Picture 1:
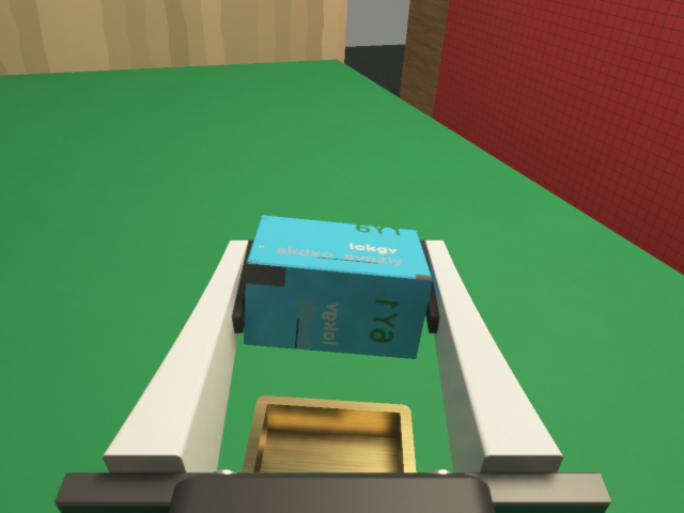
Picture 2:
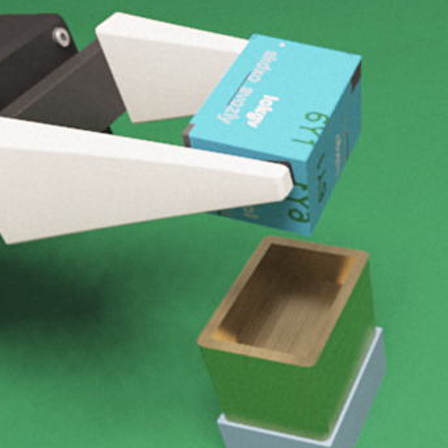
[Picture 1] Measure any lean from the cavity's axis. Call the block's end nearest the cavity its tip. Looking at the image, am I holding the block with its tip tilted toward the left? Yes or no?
Yes

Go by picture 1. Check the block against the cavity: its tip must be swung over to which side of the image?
Right

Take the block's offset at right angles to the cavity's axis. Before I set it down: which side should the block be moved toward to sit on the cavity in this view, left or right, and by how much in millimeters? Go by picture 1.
Right, 2.4 millimeters

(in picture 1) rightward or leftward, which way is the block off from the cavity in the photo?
leftward

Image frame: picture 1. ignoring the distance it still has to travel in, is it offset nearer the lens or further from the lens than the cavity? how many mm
further from the lens, 5.9 mm

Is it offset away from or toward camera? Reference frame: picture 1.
Away

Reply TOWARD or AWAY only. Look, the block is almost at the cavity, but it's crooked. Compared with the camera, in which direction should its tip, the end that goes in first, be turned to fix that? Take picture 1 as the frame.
AWAY

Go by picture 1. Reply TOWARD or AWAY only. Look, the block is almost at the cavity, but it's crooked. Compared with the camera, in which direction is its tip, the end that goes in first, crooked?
TOWARD

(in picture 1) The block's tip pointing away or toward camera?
toward

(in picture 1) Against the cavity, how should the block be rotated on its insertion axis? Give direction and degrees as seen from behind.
Clockwise 2.3°

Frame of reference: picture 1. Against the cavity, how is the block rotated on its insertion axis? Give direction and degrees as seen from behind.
Anticlockwise 2.3°
